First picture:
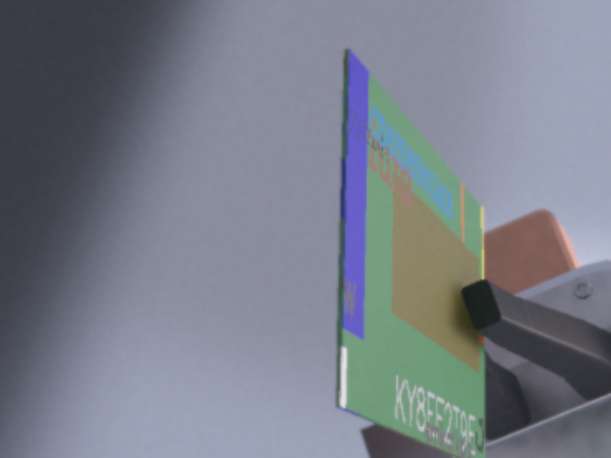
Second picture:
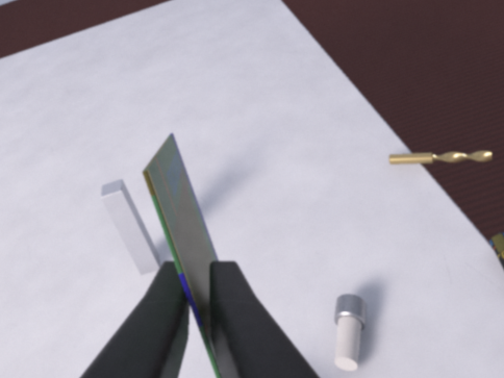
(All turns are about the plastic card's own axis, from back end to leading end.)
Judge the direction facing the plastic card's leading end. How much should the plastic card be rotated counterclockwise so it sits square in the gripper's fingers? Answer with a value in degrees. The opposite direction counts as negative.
20

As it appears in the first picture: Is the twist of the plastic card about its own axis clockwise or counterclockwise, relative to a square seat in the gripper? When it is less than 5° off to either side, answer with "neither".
clockwise
